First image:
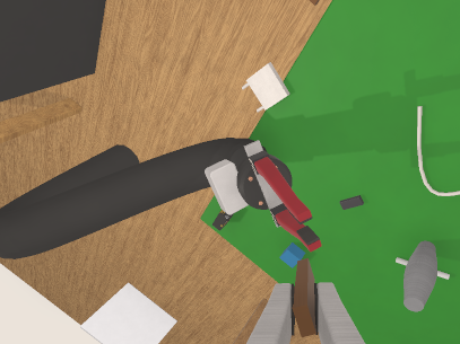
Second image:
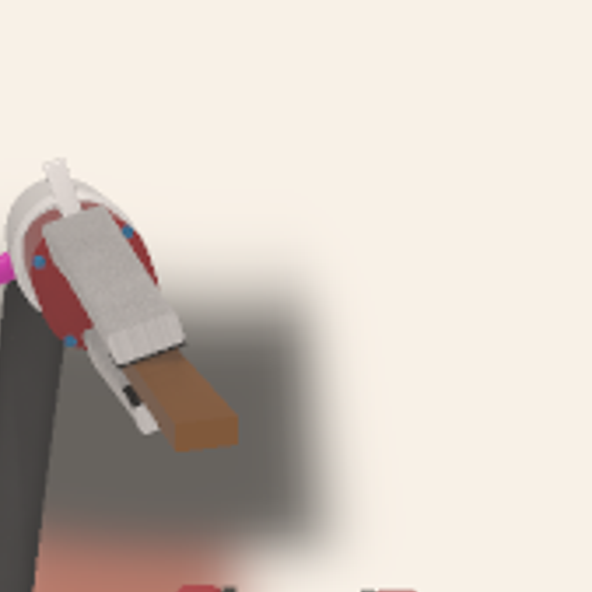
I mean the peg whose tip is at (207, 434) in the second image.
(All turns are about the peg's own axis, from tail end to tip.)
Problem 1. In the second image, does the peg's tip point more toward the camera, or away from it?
toward
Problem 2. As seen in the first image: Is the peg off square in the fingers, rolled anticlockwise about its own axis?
yes
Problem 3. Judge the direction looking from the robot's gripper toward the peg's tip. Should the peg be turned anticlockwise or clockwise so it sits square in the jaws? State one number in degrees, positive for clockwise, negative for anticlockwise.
15
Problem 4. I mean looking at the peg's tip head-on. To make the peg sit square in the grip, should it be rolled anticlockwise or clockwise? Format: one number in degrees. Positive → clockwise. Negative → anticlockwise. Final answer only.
-15
